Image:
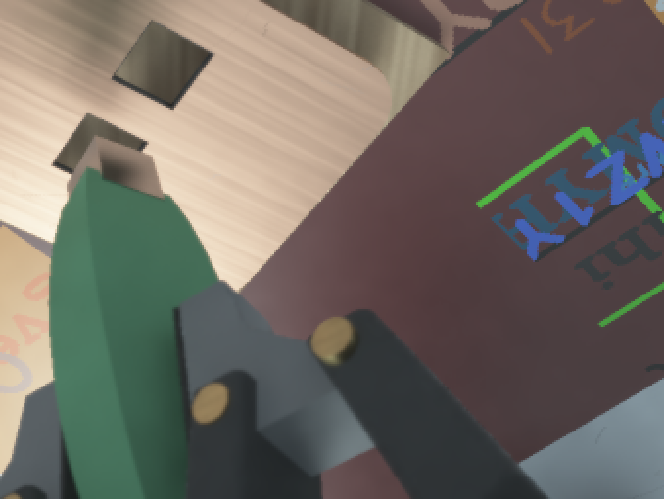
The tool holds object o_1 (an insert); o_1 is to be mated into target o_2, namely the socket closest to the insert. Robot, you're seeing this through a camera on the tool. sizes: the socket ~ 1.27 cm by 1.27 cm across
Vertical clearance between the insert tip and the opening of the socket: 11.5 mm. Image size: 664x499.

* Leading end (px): (108, 168)
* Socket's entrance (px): (99, 153)
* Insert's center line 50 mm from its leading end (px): (157, 401)
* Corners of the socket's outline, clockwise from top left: (88, 114), (146, 142), (110, 191), (52, 164)
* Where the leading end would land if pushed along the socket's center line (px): (104, 132)
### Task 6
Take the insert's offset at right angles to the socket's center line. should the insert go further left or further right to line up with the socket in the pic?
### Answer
further left
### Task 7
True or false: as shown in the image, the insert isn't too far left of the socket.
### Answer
True
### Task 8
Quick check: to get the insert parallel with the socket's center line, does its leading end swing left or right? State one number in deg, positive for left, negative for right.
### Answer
-2.9
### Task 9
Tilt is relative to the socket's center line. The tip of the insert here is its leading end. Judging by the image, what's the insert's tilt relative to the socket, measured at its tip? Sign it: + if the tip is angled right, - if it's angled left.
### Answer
-2.9°
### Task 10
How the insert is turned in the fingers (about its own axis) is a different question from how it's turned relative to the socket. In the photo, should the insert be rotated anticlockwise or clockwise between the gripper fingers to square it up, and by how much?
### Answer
It should be rotated 22.3° clockwise between the fingers.
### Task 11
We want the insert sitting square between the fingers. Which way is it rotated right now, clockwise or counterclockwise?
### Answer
Right now it's rotated counterclockwise, by 22.3°.
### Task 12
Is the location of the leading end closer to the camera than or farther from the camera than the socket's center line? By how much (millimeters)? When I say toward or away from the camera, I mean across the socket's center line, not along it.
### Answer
Closer, 4.5 mm
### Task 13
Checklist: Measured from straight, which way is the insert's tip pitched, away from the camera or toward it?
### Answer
The tip is pitched 2.2° toward the camera.
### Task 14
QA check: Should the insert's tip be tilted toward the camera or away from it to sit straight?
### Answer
The tip should be tilted 2.2° away from the camera.
